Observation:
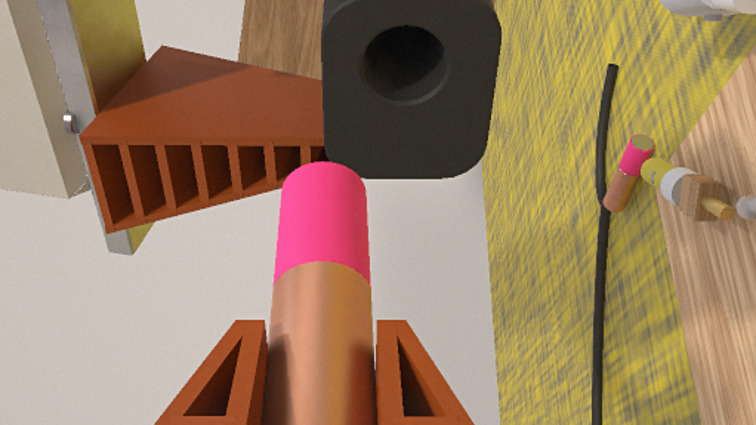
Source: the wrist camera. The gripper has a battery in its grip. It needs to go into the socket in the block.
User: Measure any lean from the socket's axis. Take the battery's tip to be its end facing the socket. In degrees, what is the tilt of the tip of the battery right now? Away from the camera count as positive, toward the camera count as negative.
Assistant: -2°

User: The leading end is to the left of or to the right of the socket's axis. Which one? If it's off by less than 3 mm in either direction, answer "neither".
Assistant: Left

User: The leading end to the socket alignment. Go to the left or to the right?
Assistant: Right

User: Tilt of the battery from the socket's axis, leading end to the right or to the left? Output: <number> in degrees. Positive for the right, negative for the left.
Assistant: -1

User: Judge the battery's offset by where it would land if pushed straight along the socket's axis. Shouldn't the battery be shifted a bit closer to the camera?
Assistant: Yes
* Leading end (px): (323, 193)
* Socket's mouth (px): (404, 66)
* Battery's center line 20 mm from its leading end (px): (321, 320)
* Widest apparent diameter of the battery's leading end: 81 px
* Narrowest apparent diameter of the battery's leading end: 61 px
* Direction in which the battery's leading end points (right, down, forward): [-0.01, -0.65, 0.76]
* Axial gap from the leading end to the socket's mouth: 16.8 mm
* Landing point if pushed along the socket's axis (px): (327, 119)
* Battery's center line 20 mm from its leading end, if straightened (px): (317, 315)
